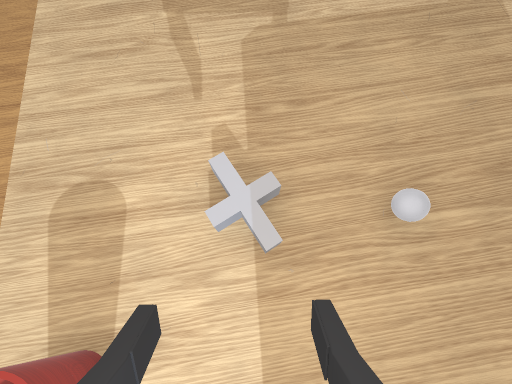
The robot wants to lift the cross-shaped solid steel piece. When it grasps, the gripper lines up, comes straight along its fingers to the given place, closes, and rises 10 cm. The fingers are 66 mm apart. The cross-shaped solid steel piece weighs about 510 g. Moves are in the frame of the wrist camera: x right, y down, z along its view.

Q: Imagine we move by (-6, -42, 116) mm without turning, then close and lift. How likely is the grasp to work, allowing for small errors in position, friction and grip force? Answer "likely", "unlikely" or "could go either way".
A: could go either way
